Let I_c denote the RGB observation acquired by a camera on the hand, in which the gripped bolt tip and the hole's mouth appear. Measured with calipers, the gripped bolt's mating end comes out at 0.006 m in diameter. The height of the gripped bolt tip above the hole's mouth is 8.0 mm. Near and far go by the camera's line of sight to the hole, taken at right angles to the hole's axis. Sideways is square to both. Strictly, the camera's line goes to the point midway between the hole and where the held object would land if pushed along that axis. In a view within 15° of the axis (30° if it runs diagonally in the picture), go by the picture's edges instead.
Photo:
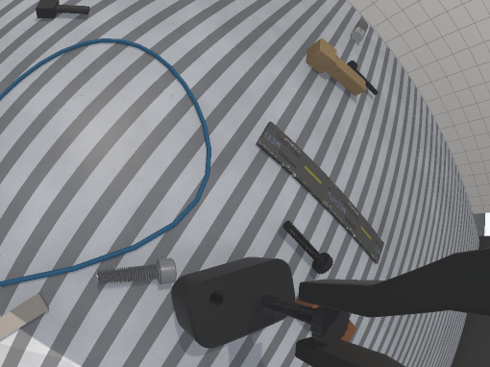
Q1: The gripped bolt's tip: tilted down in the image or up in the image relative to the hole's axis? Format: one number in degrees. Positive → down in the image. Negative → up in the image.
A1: -1
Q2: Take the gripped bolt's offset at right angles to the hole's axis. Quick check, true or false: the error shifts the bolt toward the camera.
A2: False
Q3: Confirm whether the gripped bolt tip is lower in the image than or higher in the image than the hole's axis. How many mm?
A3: 7.1 mm higher
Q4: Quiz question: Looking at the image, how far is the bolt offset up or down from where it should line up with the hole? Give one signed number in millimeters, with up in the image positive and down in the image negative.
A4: +7.1 mm
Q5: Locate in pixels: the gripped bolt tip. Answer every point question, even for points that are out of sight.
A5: (264, 299)
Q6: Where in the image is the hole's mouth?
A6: (217, 299)
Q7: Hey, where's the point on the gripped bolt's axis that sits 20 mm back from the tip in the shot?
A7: (293, 309)
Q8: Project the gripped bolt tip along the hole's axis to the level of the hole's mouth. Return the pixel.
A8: (255, 297)
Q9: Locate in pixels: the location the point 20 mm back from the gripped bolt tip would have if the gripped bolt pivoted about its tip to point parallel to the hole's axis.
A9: (293, 308)
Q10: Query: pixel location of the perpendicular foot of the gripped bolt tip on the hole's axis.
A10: (225, 302)
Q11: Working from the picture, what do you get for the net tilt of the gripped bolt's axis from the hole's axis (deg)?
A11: 1
